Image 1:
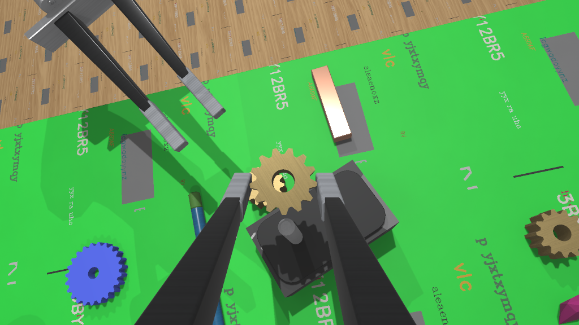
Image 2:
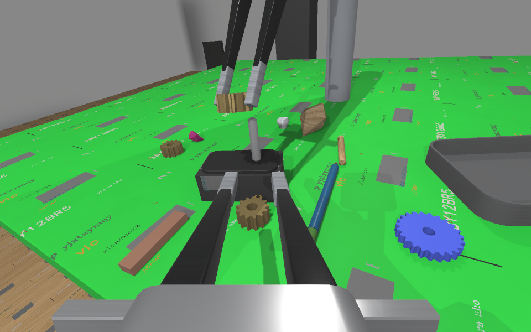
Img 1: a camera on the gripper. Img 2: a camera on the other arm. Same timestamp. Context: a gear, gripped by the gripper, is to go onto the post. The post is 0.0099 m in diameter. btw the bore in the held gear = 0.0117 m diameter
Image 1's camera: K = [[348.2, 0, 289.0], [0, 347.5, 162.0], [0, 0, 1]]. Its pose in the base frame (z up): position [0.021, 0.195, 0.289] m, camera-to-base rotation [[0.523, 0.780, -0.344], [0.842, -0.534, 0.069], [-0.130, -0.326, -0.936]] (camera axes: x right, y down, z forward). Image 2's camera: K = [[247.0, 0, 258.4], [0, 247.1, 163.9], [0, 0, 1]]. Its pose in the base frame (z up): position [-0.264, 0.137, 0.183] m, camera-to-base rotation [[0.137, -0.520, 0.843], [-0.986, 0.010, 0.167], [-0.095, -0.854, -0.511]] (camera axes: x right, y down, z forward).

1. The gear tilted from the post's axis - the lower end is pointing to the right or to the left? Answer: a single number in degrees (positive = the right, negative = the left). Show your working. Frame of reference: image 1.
Lower end at (283, 183)
10 mm back along its center line: (283, 181)
If it were straight, that would be at (281, 178)
The difference has a component of 2.4 px to the right
At about 1.89 px/mm, that's 2.4 / 1.89 = 1.3 mm
Its rear end leans asin(1.3 / 10) = 7° that way, so its lower end points to the left
Answer: -7
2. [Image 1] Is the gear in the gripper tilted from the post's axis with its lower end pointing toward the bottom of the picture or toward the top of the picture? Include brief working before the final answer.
Lower end at (283, 183)
10 mm back along its center line: (283, 181)
If it were straight, that would be at (281, 178)
The difference has a component of 3.7 px toward the bottom of the picture
At about 1.83 px/mm, that's 3.7 / 1.83 = 2.0 mm
Its rear end leans asin(2.0 / 10) = 12° that way, so its lower end points toward the top of the picture
Answer: up
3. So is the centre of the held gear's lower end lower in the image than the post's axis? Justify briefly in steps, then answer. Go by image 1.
Lower end at (283, 183), post at (285, 226)
Gap along the axis ≈ 14.4 mm
Pushed straight on, it lands at (287, 189)
Its miss has a component of 36.5 px toward the top of the picture
Scale that way ≈ 1.7 px/mm
Offset = 36.5 / 1.7 = 21.5 mm
Answer: no
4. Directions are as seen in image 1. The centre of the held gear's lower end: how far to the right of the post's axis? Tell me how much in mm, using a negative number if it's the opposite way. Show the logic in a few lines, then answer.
Lower end at (283, 183), post at (285, 226)
Gap along the axis ≈ 14.4 mm
Pushed straight on, it lands at (287, 189)
Its miss has a component of 1.3 px to the right
Scale that way ≈ 1.71 px/mm
Offset = 1.3 / 1.71 = 0.8 mm
Answer: 0.8
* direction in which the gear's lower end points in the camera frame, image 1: [0.00, 0.13, 0.99]
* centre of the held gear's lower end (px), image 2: (235, 111)
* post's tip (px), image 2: (252, 118)
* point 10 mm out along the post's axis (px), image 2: (250, 108)
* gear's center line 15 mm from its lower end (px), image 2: (233, 95)
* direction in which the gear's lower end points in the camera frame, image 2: [0.06, 0.95, 0.29]
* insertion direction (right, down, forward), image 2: [0.10, 0.85, 0.51]
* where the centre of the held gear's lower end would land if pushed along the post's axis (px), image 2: (237, 125)
